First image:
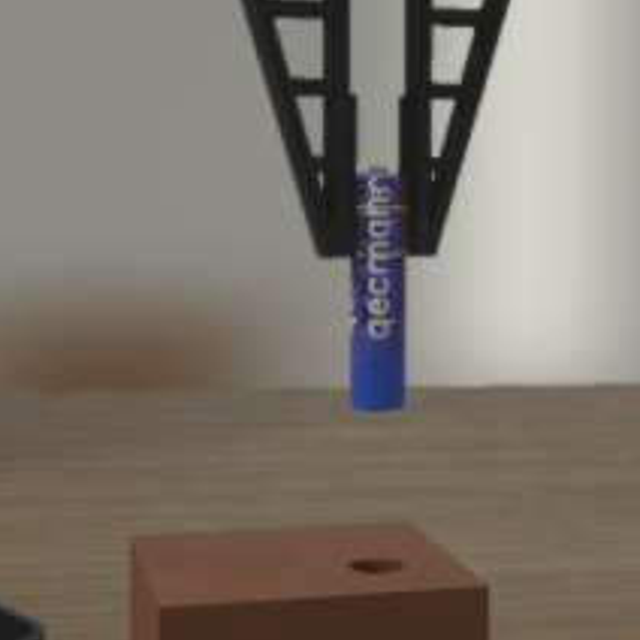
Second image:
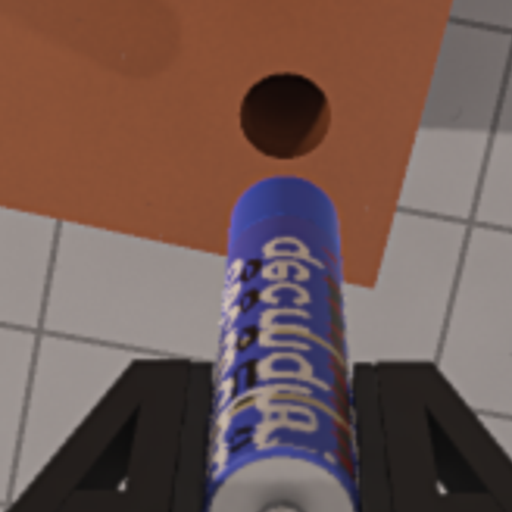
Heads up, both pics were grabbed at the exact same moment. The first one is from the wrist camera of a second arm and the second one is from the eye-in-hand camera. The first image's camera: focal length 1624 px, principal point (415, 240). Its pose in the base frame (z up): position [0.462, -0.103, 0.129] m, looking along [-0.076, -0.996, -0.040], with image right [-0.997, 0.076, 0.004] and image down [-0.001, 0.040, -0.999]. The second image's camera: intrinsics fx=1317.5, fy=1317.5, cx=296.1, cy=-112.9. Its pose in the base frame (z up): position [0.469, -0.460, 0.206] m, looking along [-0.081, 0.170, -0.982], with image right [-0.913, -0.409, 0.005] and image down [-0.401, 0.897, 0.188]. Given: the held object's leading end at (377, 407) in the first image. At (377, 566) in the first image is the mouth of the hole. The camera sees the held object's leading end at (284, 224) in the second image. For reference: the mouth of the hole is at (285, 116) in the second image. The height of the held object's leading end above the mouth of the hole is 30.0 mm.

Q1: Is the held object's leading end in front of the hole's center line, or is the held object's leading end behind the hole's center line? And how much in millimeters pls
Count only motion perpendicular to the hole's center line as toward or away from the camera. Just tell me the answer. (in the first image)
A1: 0 mm
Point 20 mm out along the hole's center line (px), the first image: (377, 461)
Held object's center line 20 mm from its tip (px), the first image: (377, 302)
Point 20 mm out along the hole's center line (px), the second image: (284, 184)
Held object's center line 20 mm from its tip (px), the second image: (283, 330)
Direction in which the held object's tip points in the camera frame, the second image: [0.00, -0.19, 0.98]
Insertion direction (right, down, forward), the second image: [0.00, -0.19, 0.98]
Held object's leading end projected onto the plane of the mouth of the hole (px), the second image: (285, 114)
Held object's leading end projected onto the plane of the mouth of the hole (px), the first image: (377, 565)

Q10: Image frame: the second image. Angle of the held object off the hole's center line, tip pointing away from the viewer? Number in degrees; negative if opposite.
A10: 0

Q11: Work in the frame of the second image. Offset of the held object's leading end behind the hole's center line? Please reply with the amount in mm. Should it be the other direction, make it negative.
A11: 0

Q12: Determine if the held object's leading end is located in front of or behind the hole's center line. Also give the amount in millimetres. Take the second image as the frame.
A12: 0 mm
